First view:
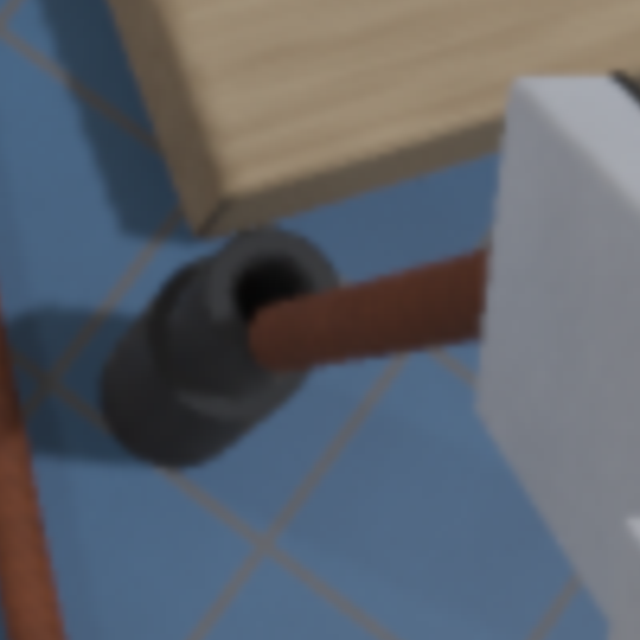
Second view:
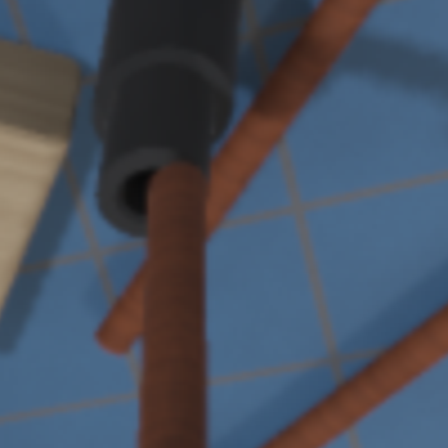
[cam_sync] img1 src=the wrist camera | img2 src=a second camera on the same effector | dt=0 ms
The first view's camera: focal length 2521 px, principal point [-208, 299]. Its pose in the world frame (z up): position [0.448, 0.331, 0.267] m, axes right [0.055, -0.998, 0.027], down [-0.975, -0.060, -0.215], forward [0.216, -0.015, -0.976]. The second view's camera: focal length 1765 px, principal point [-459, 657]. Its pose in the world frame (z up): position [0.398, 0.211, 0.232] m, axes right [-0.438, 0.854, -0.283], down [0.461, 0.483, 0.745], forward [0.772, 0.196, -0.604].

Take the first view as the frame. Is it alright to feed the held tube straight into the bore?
No. Tilt the held tube's back end 2.9° left and 8.2° up in the image, pivoting on its tip. Move the held tube 5 mm up in the image. Then guide it straight in.
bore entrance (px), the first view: [272, 294]
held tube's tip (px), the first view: [283, 338]
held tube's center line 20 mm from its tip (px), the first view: [352, 323]
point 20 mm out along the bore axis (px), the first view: [325, 240]
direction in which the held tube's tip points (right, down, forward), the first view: [-0.08, 0.07, 0.99]
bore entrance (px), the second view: [150, 195]
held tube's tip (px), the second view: [177, 188]
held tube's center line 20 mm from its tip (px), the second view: [175, 275]
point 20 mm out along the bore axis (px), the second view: [137, 304]
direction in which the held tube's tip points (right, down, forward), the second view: [0.27, -0.64, 0.72]
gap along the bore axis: 4 mm
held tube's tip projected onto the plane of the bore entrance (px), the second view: [179, 167]
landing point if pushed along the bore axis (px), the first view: [273, 347]
